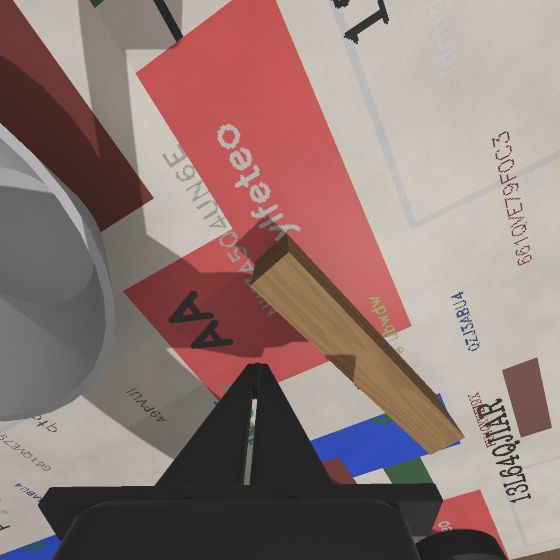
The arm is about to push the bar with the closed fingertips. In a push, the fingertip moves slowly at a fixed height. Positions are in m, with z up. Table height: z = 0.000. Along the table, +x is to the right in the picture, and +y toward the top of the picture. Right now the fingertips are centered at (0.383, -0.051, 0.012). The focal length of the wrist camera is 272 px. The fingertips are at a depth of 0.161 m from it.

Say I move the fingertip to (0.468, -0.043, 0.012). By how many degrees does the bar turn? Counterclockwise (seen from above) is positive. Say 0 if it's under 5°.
21
